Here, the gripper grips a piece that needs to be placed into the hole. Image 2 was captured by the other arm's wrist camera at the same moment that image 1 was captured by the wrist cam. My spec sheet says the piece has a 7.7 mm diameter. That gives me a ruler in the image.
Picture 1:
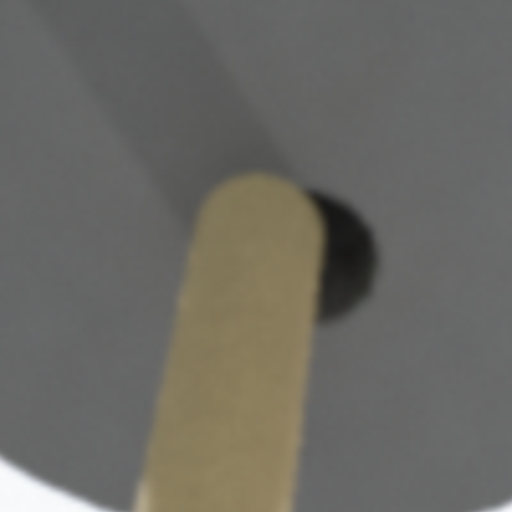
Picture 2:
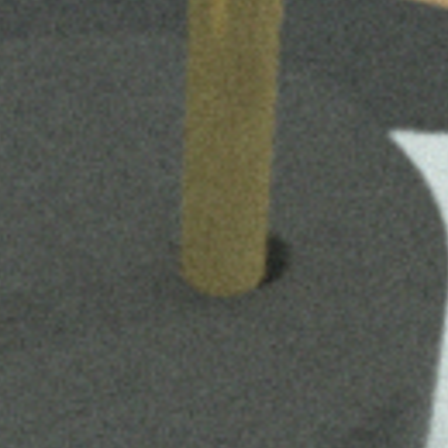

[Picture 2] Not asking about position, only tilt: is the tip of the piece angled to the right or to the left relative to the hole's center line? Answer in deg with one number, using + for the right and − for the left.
0
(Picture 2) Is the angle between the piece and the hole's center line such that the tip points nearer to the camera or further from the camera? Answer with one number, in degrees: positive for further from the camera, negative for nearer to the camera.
0
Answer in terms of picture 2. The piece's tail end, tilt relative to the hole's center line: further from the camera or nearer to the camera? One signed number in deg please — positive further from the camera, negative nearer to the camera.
0
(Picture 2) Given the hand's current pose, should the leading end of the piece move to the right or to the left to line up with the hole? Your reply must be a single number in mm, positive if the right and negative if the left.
2.2
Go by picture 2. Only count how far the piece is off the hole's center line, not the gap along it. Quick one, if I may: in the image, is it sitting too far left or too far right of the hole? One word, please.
left
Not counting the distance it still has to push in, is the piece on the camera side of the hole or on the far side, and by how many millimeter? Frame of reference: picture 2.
On the camera side, 2.8 mm.
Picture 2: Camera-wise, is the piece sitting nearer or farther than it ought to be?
nearer
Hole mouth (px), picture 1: [310, 259]
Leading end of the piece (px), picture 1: [259, 236]
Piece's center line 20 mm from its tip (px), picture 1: [240, 350]
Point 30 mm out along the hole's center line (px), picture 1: [288, 440]
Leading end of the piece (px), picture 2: [222, 267]
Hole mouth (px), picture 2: [246, 256]
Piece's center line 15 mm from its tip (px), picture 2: [228, 139]
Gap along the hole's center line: 0.9 mm
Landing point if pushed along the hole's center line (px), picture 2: [221, 274]
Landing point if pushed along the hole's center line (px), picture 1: [259, 231]
